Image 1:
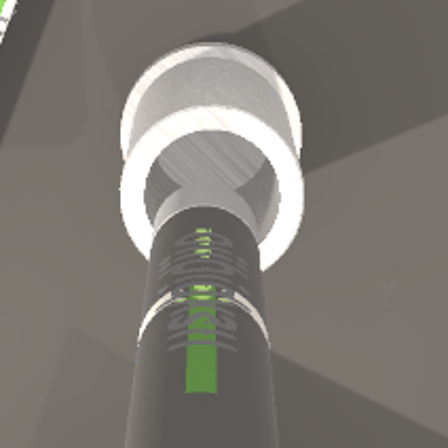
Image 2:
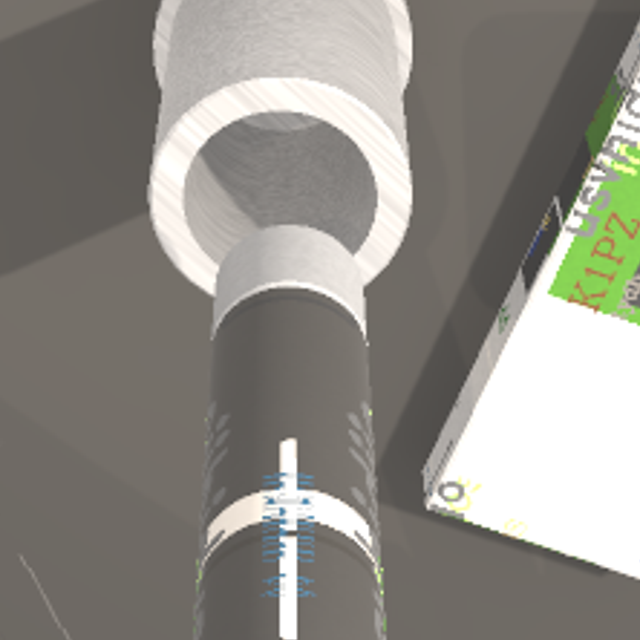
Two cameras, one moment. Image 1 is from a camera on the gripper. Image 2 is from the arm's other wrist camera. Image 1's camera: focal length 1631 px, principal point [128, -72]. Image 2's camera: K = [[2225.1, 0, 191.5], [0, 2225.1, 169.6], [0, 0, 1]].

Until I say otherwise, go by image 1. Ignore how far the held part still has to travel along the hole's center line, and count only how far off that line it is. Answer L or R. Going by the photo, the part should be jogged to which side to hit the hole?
R

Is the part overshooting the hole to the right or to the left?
left
